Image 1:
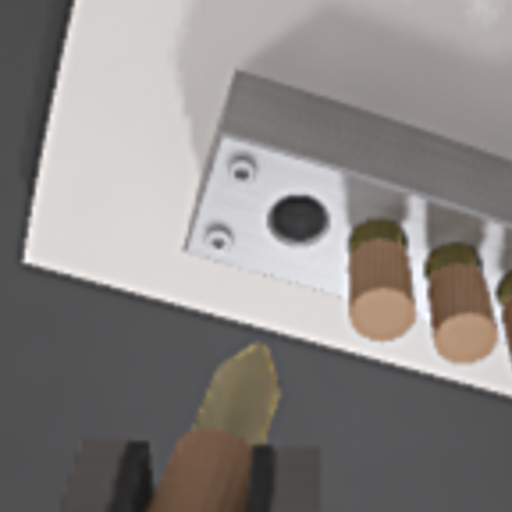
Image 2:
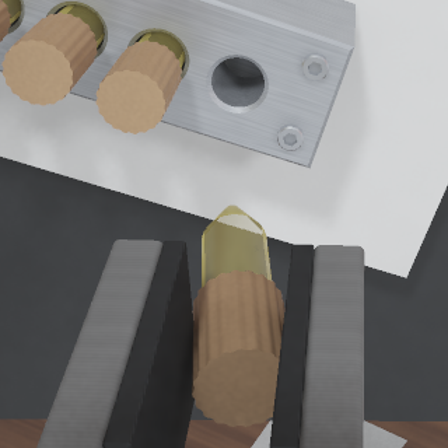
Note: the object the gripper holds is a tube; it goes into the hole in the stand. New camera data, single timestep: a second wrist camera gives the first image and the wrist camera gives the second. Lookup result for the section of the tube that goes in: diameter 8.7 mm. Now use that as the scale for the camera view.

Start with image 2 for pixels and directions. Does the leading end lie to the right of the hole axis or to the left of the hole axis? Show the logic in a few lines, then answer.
Leading end at [232, 211], hole at [237, 84]
Gap along the axis ≈ 39.4 mm
Pushed straight in, it lands at [260, 105]
Its miss has a component of 28.5 px to the right
Scale that way ≈ 5.58 px/mm
Offset = 28.5 / 5.58 = 5.1 mm
=> Right
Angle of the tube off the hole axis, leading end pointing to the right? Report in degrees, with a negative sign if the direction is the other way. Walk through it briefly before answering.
Leading end at [232, 211]
30 mm back along its center line: [241, 350]
If it were straight, that would be at [196, 342]
The difference has a component of 44.9 px to the right
At about 8.91 px/mm, that's 44.9 / 8.91 = 5.0 mm
Its rear end leans asin(5.0 / 30) = 10° that way, so its leading end points to the left
=> -10
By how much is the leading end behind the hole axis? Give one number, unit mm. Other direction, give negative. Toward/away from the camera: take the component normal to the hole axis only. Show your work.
Image 2: leading end at [232, 211], hole at [237, 84]
Image 1: leading end at [260, 349], hole at [298, 220]
Let g be the gap along the axis, d the offset away from image 2's camera, and s the offset to the right in image 2
s ≈ 5.1 mm
In image 2 it looks 17.3 mm out along the axis: 0.38 g + 0.92 d - 0.04 s = 17.3
In image 1 it looks 17.7 mm out along the axis: 0.53 g - 0.82 d - 0.22 s = 17.7
Solving: g = 39.6 mm, d = 2.7 mm
=> 2.7
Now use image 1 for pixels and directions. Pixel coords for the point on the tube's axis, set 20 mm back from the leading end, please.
[223, 449]
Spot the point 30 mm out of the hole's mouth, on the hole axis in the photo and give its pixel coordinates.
[292, 329]
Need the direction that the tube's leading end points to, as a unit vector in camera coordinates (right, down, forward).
[0.17, -0.59, 0.79]
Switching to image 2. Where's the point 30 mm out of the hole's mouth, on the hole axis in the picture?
[212, 157]
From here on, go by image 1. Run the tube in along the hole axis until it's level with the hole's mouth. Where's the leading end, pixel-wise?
[274, 200]
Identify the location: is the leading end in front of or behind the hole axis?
In front
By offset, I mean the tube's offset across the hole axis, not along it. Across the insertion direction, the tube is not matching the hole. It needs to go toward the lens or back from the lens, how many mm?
Back from the lens, 3.7 mm.
